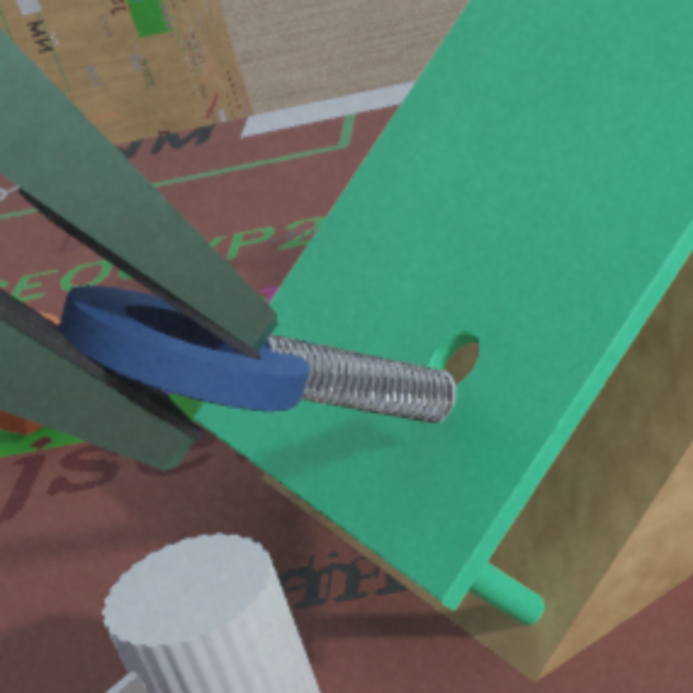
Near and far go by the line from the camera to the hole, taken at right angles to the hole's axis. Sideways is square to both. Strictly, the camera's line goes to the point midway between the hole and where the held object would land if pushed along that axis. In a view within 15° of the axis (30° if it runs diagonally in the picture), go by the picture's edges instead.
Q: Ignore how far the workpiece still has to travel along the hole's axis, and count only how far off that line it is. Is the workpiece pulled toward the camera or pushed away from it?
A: pulled
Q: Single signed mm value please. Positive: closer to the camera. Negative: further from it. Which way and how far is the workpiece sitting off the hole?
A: 7.0
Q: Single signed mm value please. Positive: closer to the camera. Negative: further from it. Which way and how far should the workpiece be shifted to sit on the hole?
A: -7.0
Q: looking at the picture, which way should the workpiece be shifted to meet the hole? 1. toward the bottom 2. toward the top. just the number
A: 2
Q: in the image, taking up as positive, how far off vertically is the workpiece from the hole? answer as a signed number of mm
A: -5.7 mm
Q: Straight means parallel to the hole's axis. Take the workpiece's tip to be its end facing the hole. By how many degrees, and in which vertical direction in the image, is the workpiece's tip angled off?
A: 20° up
